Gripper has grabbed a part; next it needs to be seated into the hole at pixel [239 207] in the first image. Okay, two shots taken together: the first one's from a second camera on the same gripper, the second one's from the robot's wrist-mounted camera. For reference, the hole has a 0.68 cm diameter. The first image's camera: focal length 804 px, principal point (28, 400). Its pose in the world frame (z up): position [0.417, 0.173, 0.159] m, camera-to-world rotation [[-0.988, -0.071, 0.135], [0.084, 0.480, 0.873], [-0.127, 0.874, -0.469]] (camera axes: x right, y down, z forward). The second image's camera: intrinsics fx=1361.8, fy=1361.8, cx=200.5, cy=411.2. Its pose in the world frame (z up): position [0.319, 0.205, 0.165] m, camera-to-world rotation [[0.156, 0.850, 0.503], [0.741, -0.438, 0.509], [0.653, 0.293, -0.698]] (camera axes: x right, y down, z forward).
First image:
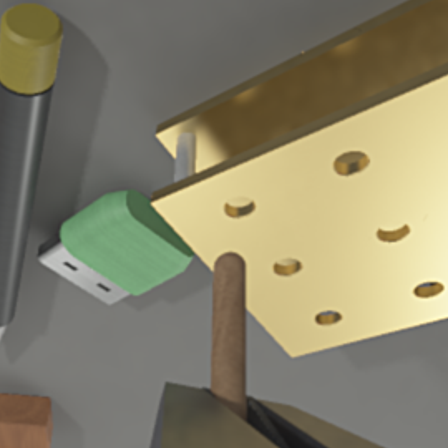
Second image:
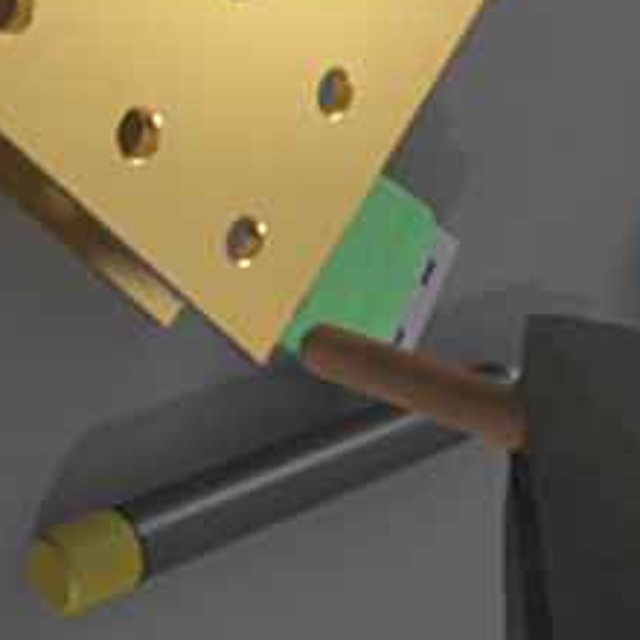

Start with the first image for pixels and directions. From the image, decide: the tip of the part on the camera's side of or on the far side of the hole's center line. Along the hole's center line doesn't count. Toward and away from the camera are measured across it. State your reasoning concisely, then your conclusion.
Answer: The first image: tip at (229, 255), hole at (239, 207)
The second image: tip at (306, 342), hole at (244, 240)
Let g be the gap along the axis, d the offset away from the first image's camera, and s the offset to the right in the first image
s ≈ -1.9 mm
In the first image it looks 9.4 mm out along the axis: 0.74 g + 0.67 d = 9.4
In the second image it looks 10.1 mm across the axis (down is positive): -0.67 d - 0.75 s = 10.1
Solving: g = 24.4 mm, d = -12.9 mm
So: Camera's side

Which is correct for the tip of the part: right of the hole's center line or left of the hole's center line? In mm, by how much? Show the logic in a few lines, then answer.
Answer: Tip at (229, 255), hole at (239, 207)
Gap along the axis ≈ 24.4 mm
Pushed straight in, it lands at (231, 167)
Its miss has a component of 8.8 px left
Scale that way ≈ 4.58 px/mm
Offset = 8.8 / 4.58 = 1.9 mm
So: 1.9 mm left
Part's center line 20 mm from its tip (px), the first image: (229, 337)
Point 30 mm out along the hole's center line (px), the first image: (238, 314)
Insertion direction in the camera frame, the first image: [0.13, -0.87, 0.47]
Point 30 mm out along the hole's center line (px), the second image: (403, 288)
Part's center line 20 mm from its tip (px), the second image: (427, 386)
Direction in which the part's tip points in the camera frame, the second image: [-0.65, -0.29, 0.70]
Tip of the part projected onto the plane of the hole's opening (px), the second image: (182, 297)

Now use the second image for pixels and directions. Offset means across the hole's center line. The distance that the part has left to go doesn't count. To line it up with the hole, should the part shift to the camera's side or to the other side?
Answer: the other side

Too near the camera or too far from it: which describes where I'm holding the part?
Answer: Too near the camera.
